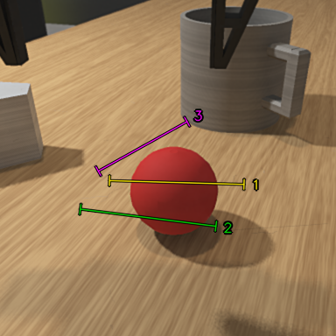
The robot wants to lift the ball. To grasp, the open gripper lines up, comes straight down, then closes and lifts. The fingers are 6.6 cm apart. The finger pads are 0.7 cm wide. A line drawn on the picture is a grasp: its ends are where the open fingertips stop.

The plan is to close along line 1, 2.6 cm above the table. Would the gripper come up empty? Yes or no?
No
